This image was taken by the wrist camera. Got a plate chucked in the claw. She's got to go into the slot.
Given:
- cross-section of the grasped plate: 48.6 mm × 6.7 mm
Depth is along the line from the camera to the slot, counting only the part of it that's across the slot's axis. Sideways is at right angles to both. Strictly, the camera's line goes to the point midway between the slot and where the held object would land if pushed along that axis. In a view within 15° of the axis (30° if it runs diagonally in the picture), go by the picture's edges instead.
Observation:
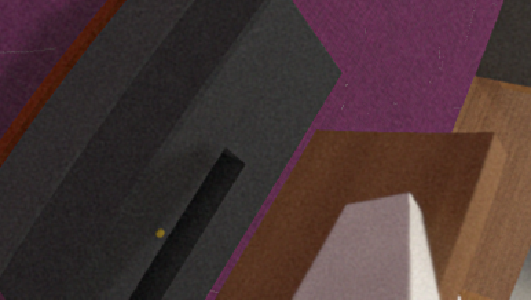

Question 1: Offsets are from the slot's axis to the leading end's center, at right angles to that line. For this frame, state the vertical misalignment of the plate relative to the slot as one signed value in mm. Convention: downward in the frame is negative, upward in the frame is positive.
+12.8 mm

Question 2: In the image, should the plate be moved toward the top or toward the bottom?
Bottom

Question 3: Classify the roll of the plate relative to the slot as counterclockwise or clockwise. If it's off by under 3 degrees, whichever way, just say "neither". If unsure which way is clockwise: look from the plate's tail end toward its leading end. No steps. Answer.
clockwise

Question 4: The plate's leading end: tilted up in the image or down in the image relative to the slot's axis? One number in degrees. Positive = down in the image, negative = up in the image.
9

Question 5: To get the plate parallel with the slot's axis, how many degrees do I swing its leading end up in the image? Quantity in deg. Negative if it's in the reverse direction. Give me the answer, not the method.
9

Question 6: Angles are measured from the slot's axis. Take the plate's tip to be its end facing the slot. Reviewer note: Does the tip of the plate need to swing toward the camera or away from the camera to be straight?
The tip needs to swing 11° toward the camera.

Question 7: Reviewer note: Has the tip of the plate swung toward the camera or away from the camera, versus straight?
The tip has swung 11° away from the camera.
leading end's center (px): (269, 232)
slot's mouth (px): (179, 244)
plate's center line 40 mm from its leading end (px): (450, 267)
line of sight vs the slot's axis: 46 degrees
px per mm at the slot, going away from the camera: 3.1
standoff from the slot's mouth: 24.8 mm
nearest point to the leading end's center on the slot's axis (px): (254, 295)
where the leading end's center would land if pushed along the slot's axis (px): (192, 187)
